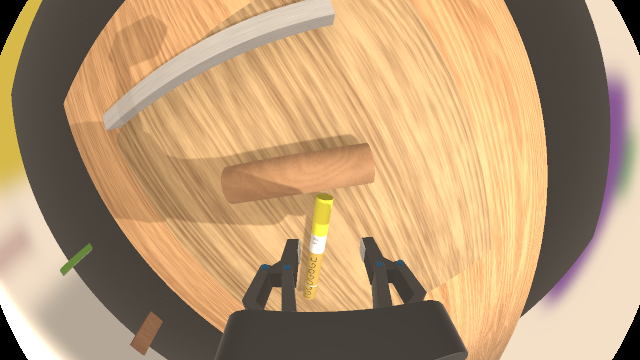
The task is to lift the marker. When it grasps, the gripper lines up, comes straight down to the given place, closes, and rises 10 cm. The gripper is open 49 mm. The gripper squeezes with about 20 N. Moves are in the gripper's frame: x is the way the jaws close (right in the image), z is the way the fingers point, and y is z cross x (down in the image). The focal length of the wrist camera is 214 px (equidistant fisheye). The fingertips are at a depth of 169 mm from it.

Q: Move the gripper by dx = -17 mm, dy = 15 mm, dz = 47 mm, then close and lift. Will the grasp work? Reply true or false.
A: true

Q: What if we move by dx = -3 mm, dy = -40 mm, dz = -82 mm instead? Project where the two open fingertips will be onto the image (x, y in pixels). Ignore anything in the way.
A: [274, 284] and [393, 280]

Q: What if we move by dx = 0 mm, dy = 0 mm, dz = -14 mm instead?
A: [299, 256] and [363, 254]

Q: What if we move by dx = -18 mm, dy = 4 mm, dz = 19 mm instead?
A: [282, 236] and [336, 236]

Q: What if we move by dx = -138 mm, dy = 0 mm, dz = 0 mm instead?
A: [163, 236] and [203, 241]

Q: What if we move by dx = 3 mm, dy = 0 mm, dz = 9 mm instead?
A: [304, 239] and [361, 238]

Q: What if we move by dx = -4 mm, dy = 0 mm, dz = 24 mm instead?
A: [297, 230] and [350, 229]
